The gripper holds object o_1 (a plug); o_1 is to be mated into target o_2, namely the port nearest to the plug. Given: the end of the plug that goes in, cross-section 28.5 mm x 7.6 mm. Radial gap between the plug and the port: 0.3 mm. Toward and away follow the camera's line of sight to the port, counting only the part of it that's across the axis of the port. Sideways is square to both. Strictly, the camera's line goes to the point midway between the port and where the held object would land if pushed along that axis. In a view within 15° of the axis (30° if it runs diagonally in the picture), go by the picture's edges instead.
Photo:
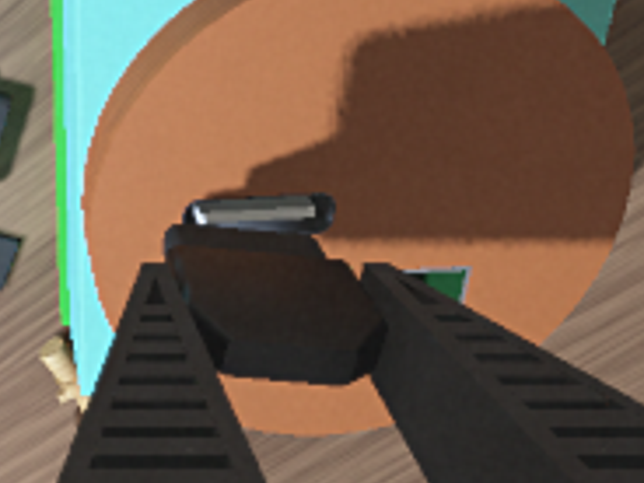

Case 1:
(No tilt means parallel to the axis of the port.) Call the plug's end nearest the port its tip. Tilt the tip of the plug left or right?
Left

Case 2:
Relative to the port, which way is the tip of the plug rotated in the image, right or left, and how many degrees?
Right, 2.9 degrees

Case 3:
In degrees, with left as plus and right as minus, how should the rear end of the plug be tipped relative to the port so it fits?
-2.9°

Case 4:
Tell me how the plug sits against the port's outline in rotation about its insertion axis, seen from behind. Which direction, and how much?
Clockwise, 7.5 degrees

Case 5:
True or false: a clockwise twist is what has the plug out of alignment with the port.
True

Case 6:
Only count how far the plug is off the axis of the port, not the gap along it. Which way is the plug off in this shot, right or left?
It's off to the left.

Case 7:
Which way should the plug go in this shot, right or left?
It should go right.

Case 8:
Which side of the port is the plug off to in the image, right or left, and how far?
Left, 6 mm

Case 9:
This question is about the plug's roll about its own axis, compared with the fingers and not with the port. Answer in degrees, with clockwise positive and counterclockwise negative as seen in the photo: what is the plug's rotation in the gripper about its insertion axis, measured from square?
+4.1°

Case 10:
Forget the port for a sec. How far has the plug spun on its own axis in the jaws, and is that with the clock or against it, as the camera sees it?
4.1 degrees with the clock

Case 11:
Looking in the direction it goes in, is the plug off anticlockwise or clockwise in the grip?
clockwise
